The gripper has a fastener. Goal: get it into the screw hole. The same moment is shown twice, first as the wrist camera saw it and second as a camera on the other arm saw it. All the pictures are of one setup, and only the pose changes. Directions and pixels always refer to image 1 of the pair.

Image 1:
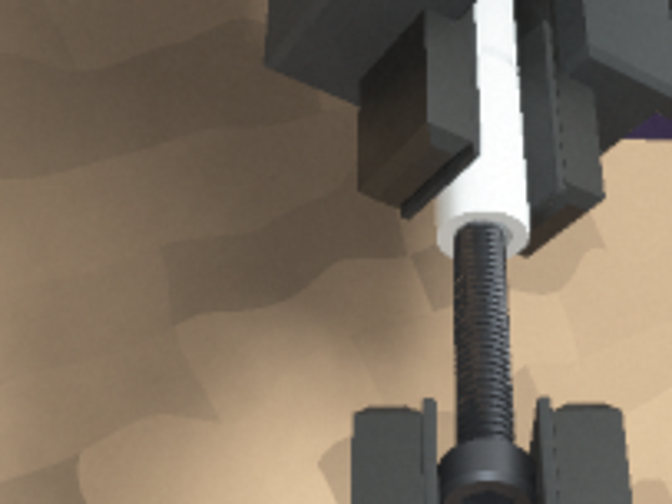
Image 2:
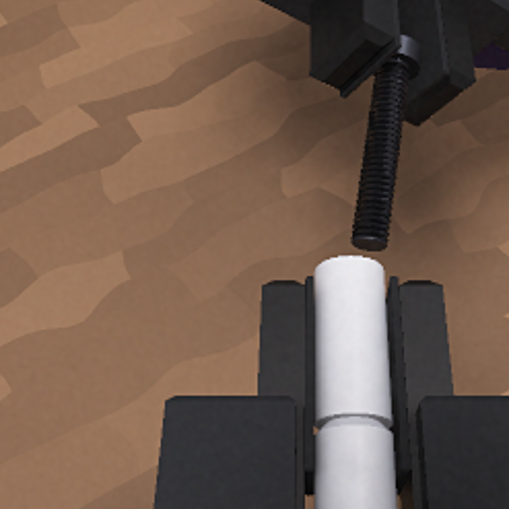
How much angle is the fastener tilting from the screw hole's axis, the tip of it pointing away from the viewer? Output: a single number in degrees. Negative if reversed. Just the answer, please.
14
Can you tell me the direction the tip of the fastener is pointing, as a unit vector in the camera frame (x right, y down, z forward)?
[0.02, -0.71, 0.71]

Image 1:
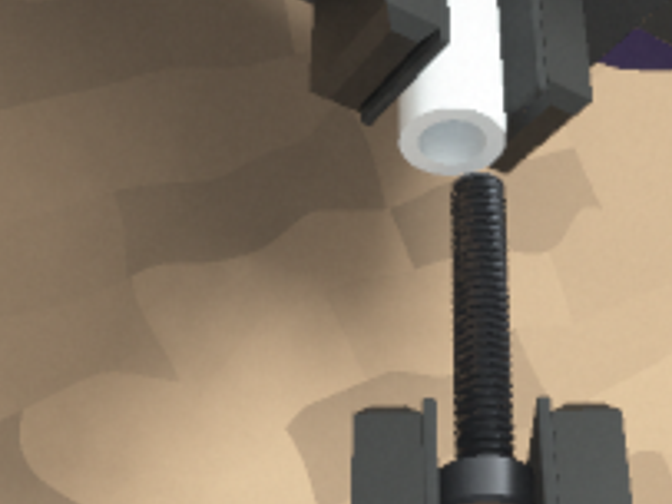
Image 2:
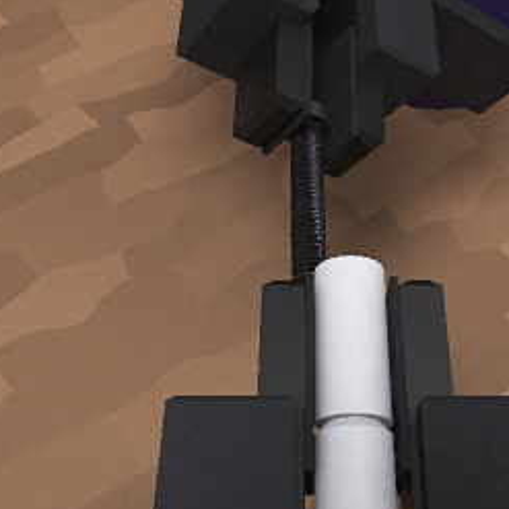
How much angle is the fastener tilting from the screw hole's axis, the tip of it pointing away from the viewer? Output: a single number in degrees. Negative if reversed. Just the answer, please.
-3
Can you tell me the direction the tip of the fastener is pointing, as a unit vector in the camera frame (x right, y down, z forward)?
[0.01, -0.88, 0.47]

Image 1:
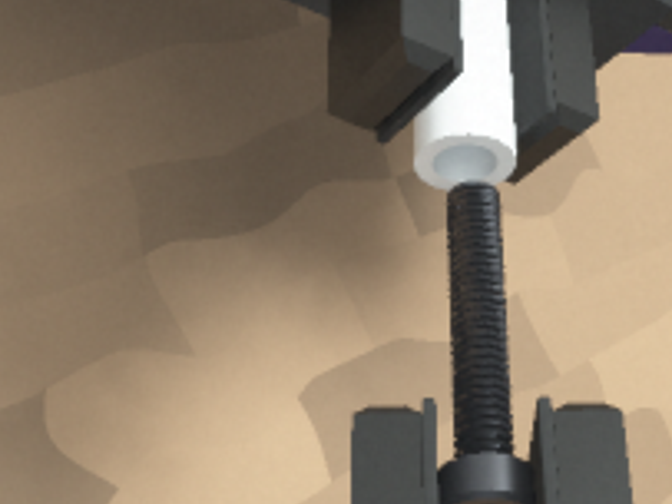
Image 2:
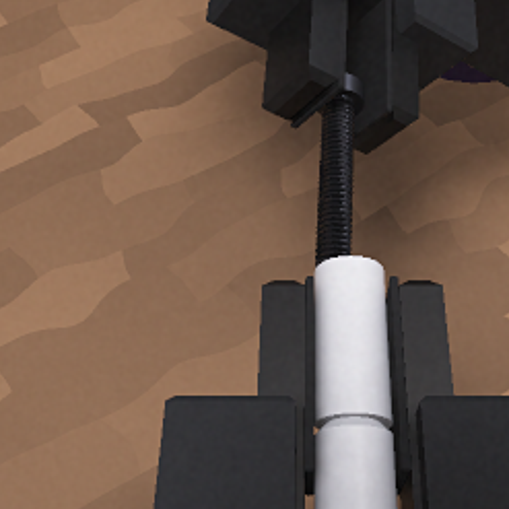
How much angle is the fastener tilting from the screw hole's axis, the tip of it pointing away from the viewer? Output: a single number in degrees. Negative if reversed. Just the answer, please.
4
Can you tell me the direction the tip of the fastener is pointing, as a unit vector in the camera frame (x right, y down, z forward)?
[-0.01, -0.85, 0.52]
